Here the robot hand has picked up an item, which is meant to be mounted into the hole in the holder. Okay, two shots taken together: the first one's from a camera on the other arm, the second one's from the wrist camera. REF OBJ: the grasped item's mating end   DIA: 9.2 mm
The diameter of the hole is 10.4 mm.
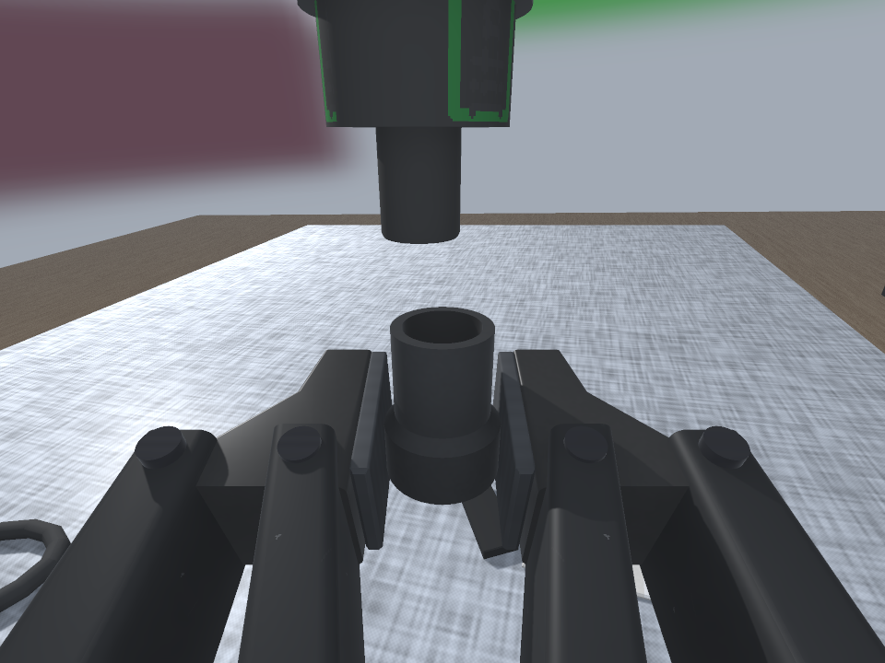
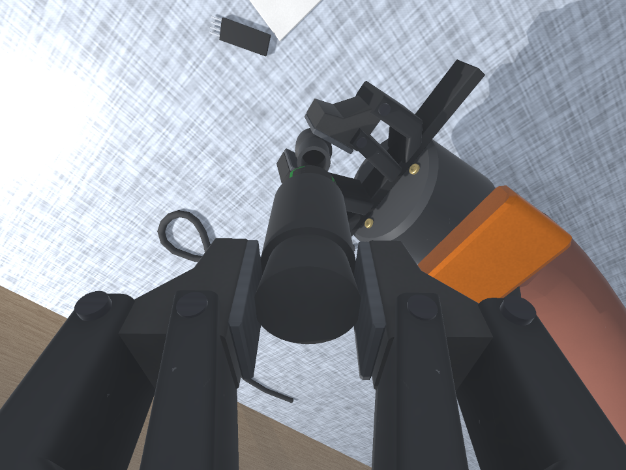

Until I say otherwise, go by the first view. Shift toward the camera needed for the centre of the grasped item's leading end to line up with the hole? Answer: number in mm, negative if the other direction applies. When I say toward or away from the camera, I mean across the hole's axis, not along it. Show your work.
The first view: tip at (420, 235), hole at (442, 325)
The second view: tip at (309, 178), hole at (313, 162)
Let g be the gap along the axis, d the offset away from the first view's camera, and s the offset to the right in the first view
s ≈ -2.5 mm
In the first view it looks 10.7 mm out along the axis: 0.92 g + 0.4 d + 0.01 s = 10.7
In the second view it looks -1.7 mm across the axis (right is positive): -0.85 d + 0.53 s = -1.7
Solving: g = 11.5 mm, d = 0.4 mm
Final answer: +0.4
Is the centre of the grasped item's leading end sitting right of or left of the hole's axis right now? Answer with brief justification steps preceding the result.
Tip at (420, 235), hole at (442, 325)
Gap along the axis ≈ 11.5 mm
Pushed straight in, it lands at (422, 324)
Its miss has a component of 19.8 px left
Scale that way ≈ 7.8 px/mm
Offset = 19.8 / 7.8 = 2.5 mm
Final answer: Left
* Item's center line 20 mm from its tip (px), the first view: (416, 34)
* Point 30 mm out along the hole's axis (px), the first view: (442, 51)
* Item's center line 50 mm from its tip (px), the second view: (308, 261)
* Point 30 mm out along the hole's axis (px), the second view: (314, 195)
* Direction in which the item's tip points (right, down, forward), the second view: [0.00, -0.54, 0.84]
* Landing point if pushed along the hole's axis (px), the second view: (309, 167)
